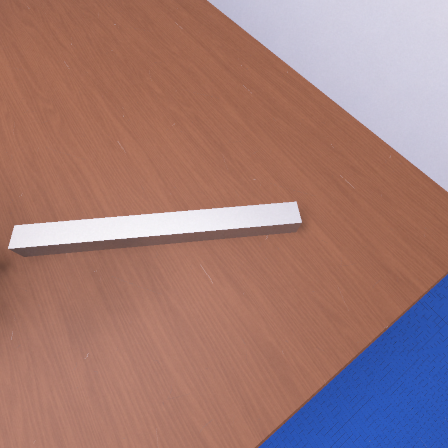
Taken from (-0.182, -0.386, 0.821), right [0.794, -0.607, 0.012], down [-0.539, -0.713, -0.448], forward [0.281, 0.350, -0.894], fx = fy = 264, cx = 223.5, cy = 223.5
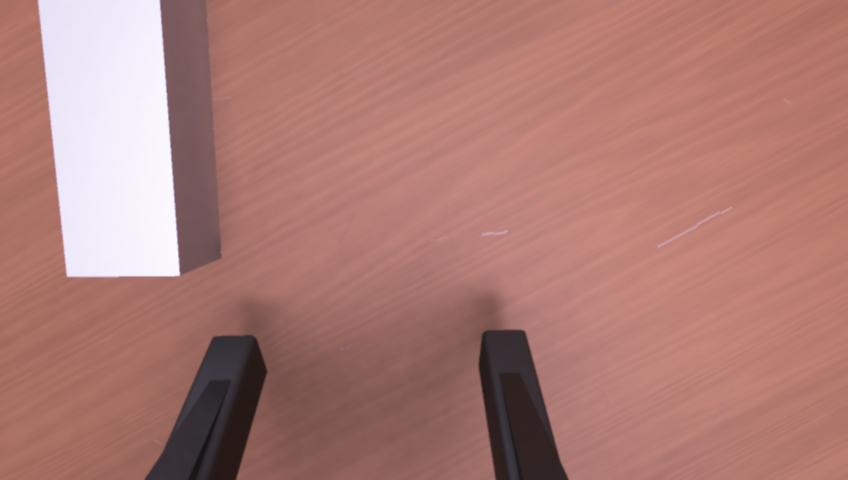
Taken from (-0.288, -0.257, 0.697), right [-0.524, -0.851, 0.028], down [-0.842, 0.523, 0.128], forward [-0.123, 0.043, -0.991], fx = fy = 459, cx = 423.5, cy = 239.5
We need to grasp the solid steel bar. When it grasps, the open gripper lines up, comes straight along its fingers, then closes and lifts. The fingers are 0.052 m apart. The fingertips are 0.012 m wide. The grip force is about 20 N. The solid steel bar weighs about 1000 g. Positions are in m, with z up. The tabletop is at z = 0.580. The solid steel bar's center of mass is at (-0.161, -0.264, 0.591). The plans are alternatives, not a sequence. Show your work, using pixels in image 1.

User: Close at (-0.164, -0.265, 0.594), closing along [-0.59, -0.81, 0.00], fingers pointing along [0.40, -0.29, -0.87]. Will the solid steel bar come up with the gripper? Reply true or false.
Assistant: Open fingertips: (161, 206) and (156, 255)
Their height above the table: 0.014 m
Way in: clear.
The fingers overlap it by 0.012 m from their tips.
Width at the pads: 0.024 m
Once gripped, the pads press on it about 5° from head-on.
Weight: about 1000 g
Center of mass: (161, 229)
The pads can hold that.
Answer: true

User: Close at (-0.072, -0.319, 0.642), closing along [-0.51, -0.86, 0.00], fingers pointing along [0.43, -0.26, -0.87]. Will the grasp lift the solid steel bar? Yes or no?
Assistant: Open fingertips: (272, 165) and (286, 218)
Their height above the table: 0.062 m
Way in: clear.
Between the pads: nothing. They close 0.044 m short of it.
Answer: No
